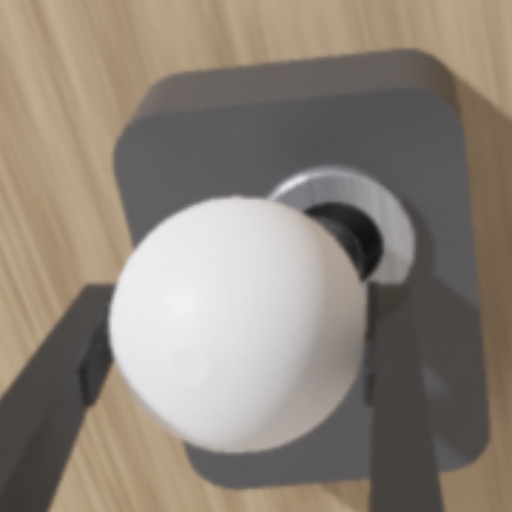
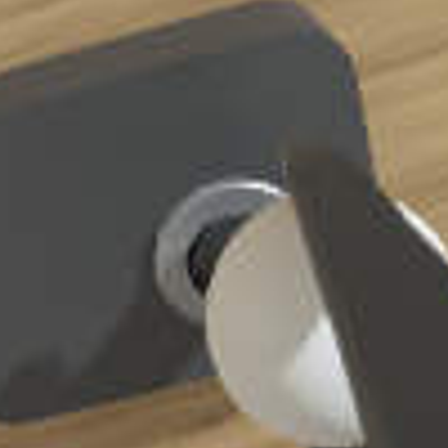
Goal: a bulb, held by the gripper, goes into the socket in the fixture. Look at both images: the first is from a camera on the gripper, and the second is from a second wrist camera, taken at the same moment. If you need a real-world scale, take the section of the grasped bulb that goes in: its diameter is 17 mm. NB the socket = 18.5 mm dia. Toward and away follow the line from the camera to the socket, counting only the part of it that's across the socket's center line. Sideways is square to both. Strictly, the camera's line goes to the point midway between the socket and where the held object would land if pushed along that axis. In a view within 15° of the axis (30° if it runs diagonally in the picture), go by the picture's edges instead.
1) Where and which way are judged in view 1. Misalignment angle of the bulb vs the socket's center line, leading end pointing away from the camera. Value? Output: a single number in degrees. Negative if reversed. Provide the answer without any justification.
+12
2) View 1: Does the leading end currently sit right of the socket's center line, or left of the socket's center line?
left
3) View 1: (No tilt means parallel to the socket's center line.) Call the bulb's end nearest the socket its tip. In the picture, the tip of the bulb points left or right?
right
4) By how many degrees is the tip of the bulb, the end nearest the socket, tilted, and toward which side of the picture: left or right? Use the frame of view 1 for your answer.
15° to the right
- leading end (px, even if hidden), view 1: (320, 260)
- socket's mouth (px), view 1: (334, 246)
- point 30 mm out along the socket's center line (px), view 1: (324, 334)
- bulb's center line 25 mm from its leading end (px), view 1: (273, 298)
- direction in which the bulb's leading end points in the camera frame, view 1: [0.23, -0.21, 0.95]
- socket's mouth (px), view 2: (236, 259)
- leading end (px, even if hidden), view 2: (236, 260)
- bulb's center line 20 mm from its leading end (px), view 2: (282, 287)
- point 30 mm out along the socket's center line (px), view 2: (266, 351)
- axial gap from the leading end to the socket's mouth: 4.3 mm
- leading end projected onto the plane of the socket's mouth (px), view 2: (232, 249)
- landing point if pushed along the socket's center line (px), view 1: (322, 248)
